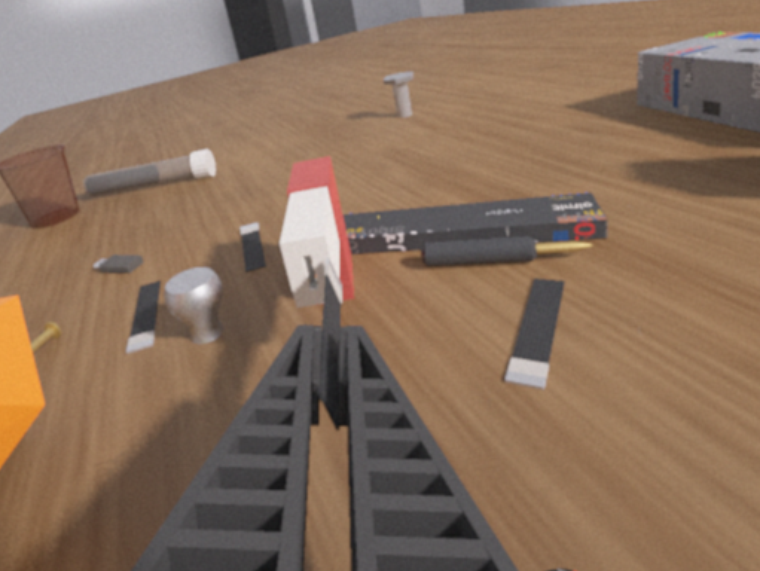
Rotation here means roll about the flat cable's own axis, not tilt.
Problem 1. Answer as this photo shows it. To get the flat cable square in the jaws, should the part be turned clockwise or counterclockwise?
clockwise
